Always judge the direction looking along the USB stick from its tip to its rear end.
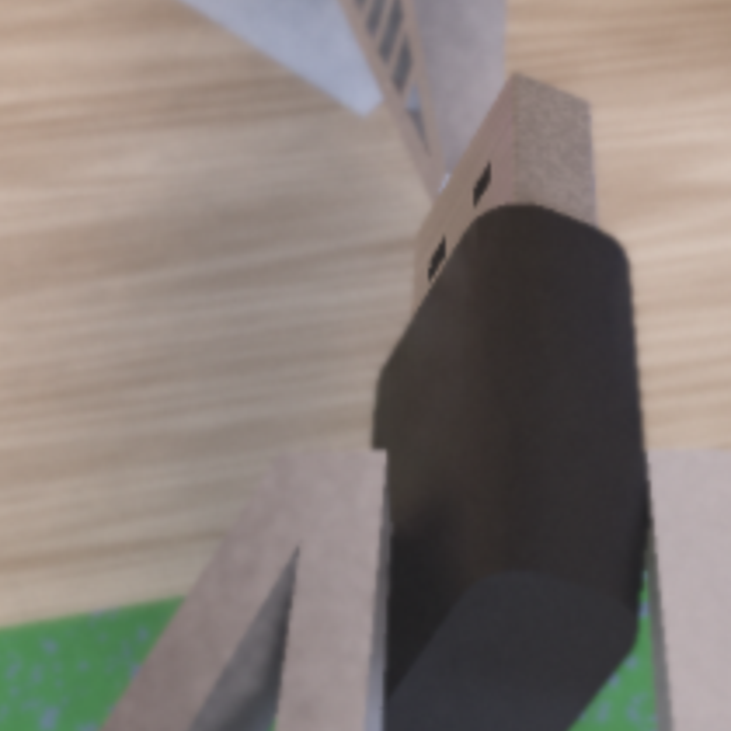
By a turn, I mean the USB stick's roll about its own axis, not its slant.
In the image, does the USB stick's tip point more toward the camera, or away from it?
away

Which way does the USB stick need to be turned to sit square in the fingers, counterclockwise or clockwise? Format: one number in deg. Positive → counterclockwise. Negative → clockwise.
-27
